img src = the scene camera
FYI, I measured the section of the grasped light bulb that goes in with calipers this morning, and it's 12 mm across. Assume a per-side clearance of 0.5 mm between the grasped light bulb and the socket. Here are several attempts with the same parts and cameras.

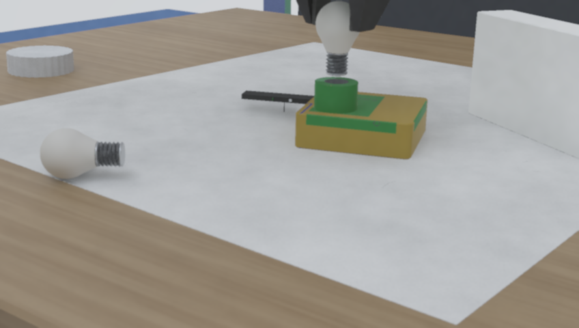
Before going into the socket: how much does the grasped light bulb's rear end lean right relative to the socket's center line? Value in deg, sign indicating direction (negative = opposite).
0
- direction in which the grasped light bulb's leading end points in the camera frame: [-0.02, 0.95, 0.32]
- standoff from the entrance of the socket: 4.0 mm

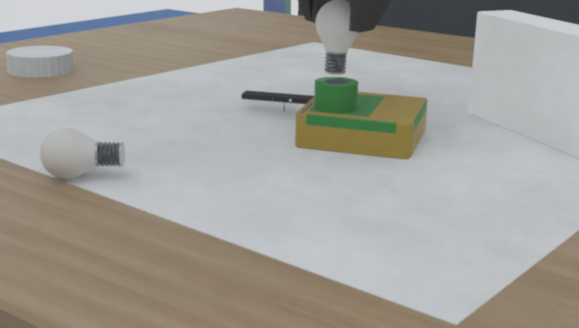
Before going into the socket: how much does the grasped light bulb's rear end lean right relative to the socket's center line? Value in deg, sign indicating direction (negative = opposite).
2
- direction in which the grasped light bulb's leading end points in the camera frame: [-0.05, 0.94, 0.35]
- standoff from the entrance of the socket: 4.6 mm

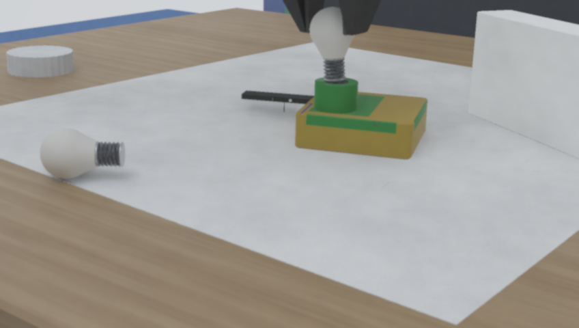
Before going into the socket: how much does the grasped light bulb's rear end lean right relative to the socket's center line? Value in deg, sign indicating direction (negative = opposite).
-5
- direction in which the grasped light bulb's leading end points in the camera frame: [0.07, 0.96, 0.28]
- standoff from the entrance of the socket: 0.7 mm
